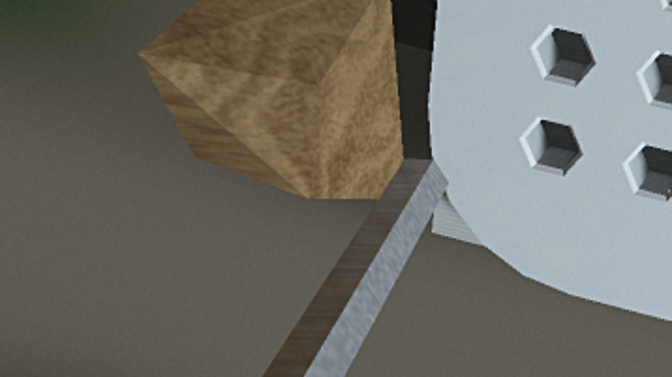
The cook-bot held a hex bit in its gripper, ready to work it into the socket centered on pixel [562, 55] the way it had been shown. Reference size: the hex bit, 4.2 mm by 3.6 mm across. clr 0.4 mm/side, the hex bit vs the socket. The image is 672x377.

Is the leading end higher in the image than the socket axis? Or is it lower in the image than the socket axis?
Lower
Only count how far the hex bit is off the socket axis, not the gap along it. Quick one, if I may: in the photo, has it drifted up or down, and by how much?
Down, 3.1 mm
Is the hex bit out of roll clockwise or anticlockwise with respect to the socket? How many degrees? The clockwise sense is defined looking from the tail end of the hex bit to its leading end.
9° anticlockwise
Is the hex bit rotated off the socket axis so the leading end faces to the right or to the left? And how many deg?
11° left
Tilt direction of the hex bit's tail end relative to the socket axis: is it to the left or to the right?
Right
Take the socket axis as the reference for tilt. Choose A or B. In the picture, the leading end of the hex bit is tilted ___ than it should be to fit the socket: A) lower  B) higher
A
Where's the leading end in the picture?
(421, 180)
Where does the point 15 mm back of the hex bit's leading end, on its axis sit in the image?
(369, 268)
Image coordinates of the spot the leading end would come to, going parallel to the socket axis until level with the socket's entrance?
(515, 86)
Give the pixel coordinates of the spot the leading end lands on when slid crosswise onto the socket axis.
(475, 146)
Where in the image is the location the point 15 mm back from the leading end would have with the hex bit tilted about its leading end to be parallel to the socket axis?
(324, 278)
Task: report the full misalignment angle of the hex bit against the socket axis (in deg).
12
